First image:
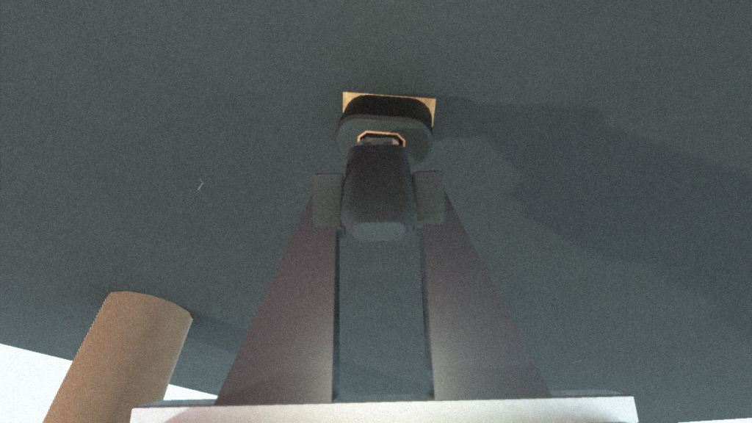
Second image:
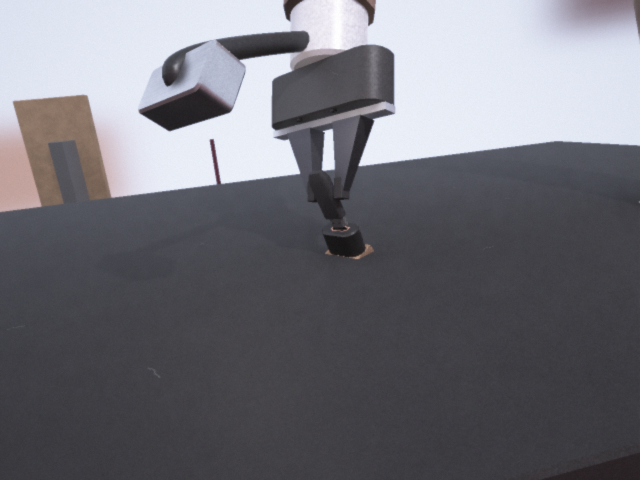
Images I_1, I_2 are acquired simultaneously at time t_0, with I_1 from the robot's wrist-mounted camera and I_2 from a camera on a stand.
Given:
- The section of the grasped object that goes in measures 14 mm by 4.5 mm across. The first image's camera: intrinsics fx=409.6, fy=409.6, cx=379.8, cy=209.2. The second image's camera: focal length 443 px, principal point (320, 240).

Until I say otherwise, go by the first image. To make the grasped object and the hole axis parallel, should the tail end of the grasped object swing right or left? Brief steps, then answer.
Tip at (377, 144)
30 mm back along its center line: (378, 191)
If it were straight, that would be at (366, 190)
The difference has a component of 12.1 px right
At about 3.7 px/mm, that's 12.1 / 3.7 = 3.3 mm
Its tail end leans asin(3.3 / 30) = 6° that way, so its tip points left
Answer: Left
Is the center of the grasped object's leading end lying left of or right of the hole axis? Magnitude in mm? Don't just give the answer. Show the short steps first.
Tip at (377, 144), hole at (381, 140)
Gap along the axis ≈ 2.4 mm
Pushed straight in, it lands at (378, 141)
Its miss has a component of 3.1 px left
Scale that way ≈ 2.98 px/mm
Offset = 3.1 / 2.98 = 1.0 mm
Answer: 1.0 mm left
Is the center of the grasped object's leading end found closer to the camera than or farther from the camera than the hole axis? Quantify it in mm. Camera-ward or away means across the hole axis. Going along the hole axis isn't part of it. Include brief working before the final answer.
The first image: tip at (377, 144), hole at (381, 140)
The second image: tip at (339, 226), hole at (339, 228)
Let g be the gap along the axis, d the offset away from the first image's camera, and s the offset to the right in the first image
s ≈ -1.0 mm
In the first image it looks 1.3 mm out along the axis: 0.42 g + 0.91 d + 0.01 s = 1.3
In the second image it looks 1.8 mm out along the axis: 0.87 g + 0.28 d + 0.4 s = 1.8
Solving: g = 2.4 mm, d = 0.3 mm
Answer: 0.3 mm farther
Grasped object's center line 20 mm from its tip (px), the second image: (330, 204)
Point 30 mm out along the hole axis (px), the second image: (328, 196)
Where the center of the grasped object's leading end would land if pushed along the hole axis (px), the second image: (340, 228)
